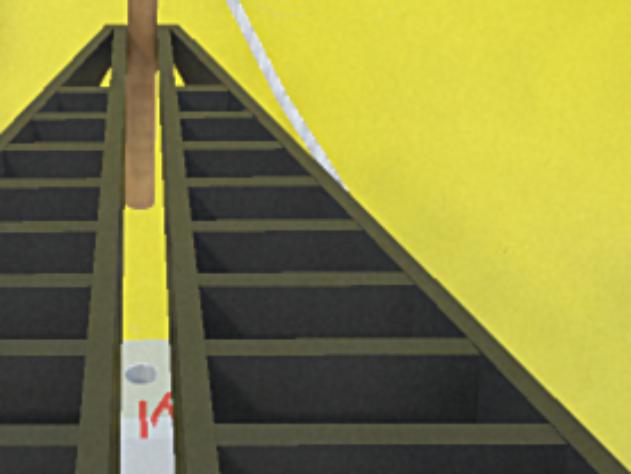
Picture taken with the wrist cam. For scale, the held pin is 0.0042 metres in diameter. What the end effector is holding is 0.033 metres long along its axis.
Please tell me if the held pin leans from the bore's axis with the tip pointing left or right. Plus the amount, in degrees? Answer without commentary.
left, 1°
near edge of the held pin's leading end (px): x=139, y=209
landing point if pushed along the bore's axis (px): x=141, y=374
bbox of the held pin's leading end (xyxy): [125, 197, 154, 209]
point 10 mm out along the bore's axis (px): x=140, y=313
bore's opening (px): x=141, y=373
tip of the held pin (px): x=139, y=203
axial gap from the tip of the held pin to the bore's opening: 0.0279 m
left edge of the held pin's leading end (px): x=124, y=203
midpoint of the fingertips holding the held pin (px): x=141, y=38
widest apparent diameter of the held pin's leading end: 29 px
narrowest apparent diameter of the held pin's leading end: 13 px
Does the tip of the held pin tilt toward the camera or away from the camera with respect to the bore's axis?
toward
